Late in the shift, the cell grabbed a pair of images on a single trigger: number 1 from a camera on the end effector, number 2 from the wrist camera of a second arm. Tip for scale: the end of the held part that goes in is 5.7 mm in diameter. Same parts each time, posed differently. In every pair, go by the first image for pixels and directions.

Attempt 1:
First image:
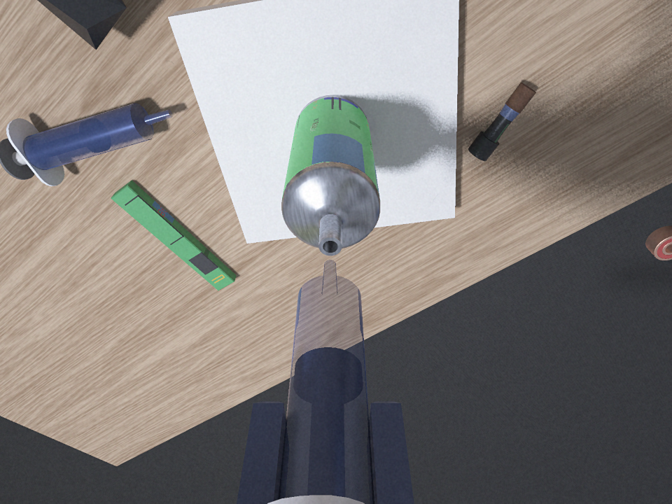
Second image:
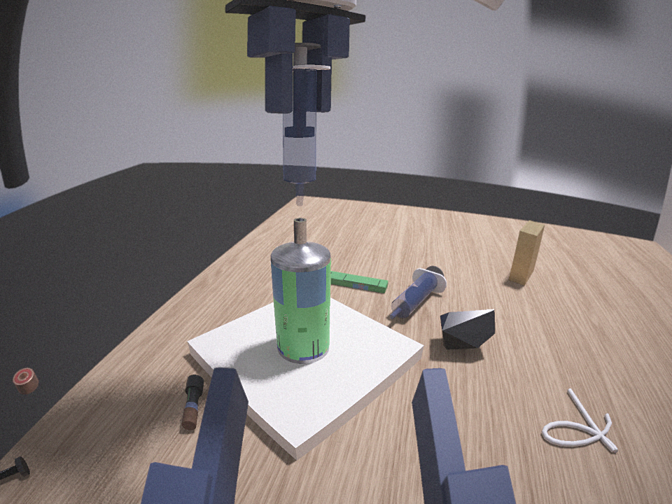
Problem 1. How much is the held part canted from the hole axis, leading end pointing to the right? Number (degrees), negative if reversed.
0
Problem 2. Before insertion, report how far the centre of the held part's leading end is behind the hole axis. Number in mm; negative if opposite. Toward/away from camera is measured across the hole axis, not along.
0
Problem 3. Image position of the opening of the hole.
[330, 246]
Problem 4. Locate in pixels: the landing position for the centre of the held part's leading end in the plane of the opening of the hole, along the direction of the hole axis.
[330, 246]

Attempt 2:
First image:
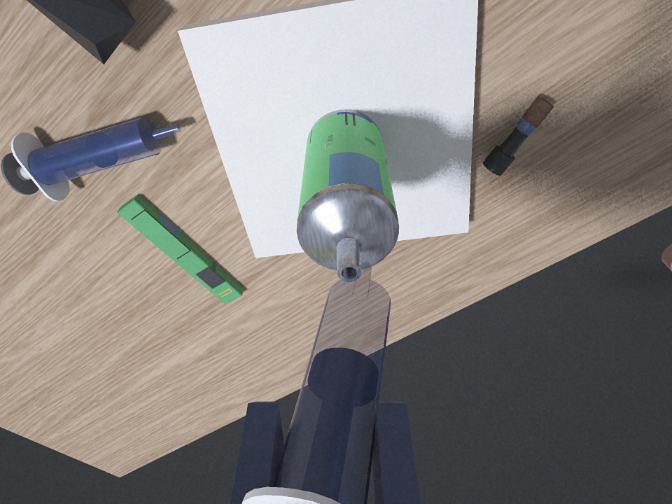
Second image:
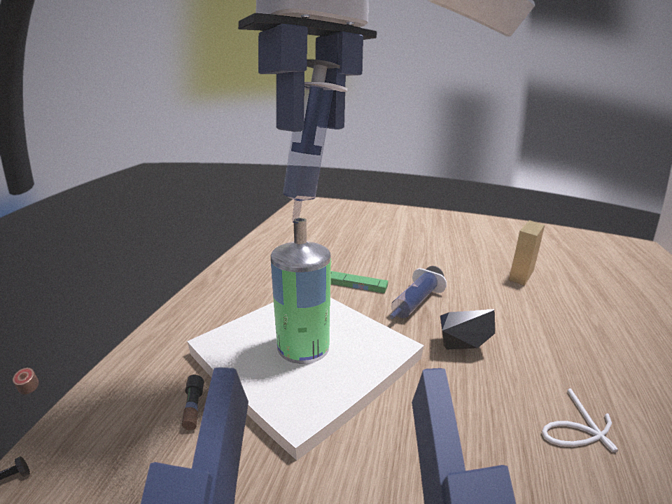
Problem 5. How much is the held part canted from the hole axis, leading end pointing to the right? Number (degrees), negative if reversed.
10
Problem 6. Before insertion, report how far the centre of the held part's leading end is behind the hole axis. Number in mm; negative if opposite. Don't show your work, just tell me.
-3
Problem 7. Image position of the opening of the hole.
[349, 273]
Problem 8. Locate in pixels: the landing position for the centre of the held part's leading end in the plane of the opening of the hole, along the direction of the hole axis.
[365, 265]
